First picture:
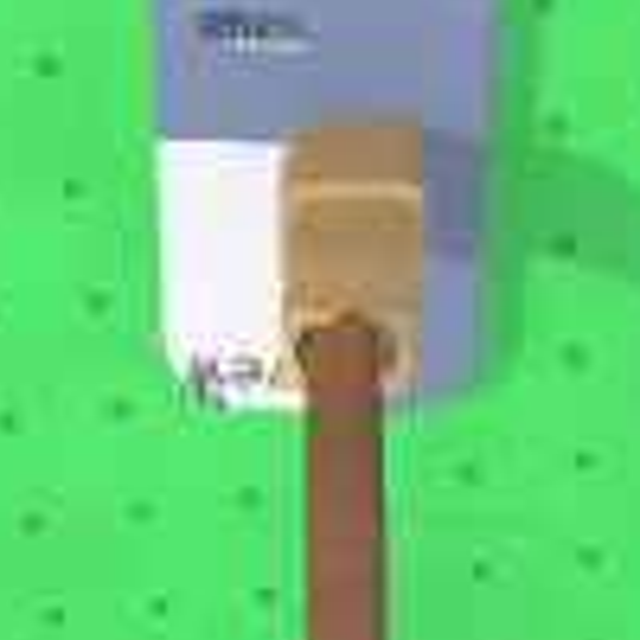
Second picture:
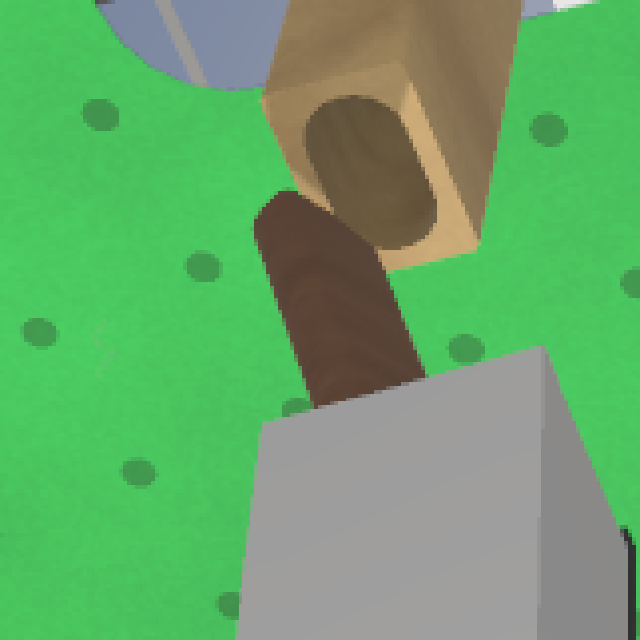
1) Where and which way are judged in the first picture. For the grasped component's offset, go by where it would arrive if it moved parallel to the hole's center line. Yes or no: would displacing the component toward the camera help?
No
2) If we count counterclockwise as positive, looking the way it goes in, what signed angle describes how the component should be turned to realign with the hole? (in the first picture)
-31.7°
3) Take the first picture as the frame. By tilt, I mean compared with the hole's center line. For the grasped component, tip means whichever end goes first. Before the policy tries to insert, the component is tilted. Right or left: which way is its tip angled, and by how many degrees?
Left, 2.5 degrees
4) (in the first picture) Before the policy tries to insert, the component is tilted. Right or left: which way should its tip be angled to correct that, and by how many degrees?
Right, 2.5 degrees
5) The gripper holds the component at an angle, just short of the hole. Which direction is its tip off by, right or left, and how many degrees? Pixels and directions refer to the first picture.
Left, 2.5 degrees
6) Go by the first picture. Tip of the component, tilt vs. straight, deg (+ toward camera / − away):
19.0°
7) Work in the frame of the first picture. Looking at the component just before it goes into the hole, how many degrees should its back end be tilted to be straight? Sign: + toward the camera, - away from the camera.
+19.0°
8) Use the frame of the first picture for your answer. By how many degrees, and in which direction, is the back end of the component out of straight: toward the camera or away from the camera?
19.0°, away from the camera
